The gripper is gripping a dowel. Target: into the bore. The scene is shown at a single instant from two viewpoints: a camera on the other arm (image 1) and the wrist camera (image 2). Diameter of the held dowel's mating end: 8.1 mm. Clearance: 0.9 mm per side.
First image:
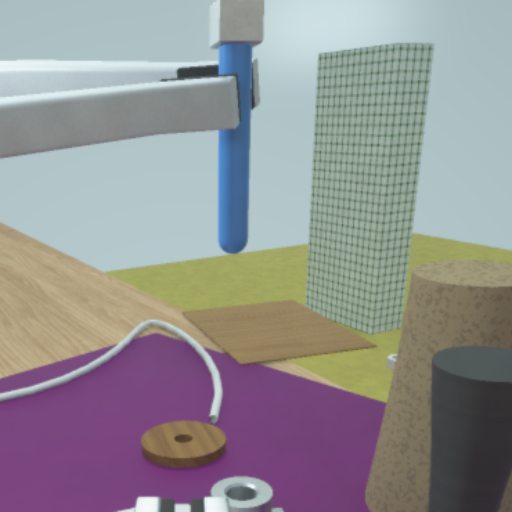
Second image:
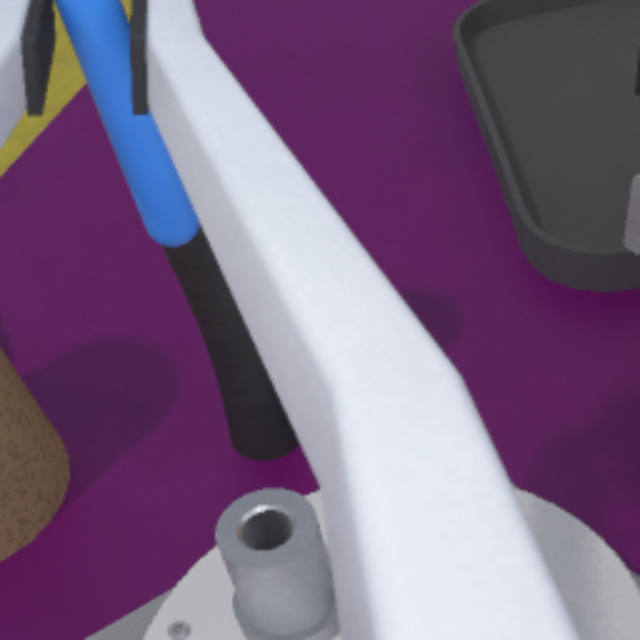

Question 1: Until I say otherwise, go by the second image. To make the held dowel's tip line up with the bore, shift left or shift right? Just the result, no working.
Left
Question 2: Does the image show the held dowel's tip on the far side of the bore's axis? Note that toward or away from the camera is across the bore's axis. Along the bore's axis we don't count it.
No
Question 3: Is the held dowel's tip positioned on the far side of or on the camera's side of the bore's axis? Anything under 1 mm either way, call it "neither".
Camera's side
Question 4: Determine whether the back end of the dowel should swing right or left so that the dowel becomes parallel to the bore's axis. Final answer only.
Right
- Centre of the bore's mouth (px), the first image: [241, 491]
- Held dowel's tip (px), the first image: [232, 253]
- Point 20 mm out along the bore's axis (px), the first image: [242, 435]
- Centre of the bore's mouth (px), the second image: [266, 527]
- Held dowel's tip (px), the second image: [180, 239]
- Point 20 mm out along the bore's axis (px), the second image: [245, 464]
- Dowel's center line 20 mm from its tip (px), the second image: [137, 130]
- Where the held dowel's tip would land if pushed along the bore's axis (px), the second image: [276, 536]
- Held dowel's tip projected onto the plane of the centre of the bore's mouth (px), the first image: [232, 492]
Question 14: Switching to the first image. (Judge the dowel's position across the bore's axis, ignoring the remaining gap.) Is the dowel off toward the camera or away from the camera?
toward the camera
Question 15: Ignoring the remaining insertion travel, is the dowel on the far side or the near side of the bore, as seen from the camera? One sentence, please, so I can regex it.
It is on the near side.
